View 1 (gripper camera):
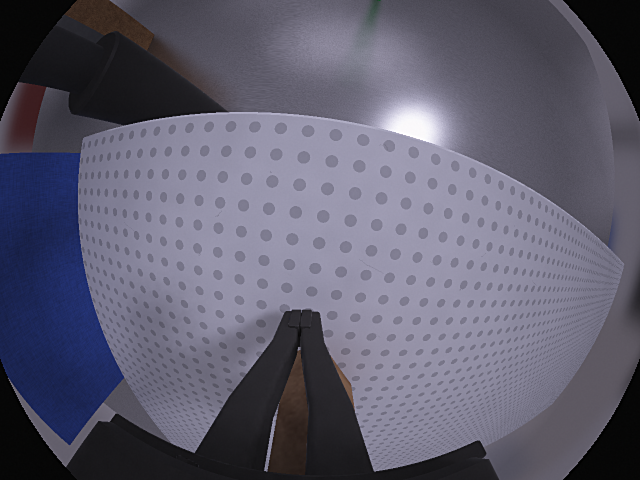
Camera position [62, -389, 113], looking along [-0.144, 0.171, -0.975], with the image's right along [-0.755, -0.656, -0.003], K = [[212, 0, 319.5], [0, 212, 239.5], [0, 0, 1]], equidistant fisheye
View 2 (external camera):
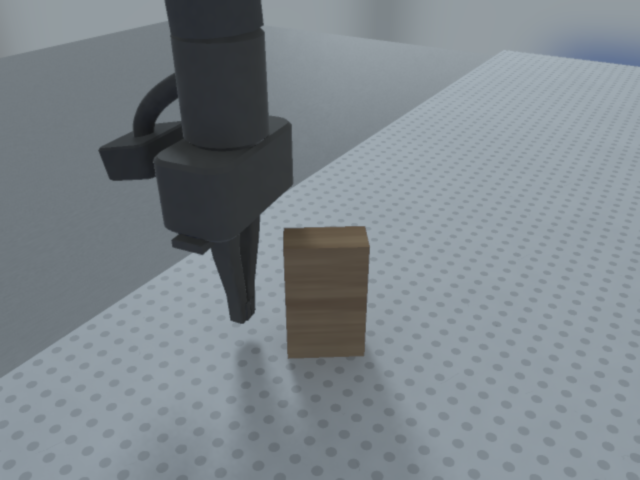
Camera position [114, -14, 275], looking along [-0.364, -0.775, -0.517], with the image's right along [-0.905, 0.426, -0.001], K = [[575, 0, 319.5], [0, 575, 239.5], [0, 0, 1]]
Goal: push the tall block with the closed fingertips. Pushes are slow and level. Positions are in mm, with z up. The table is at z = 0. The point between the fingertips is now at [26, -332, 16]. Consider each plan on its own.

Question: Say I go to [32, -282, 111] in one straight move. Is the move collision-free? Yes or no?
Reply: Yes

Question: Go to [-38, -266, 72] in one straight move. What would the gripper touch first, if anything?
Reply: The tall block

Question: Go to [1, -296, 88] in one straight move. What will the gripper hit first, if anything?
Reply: The tall block
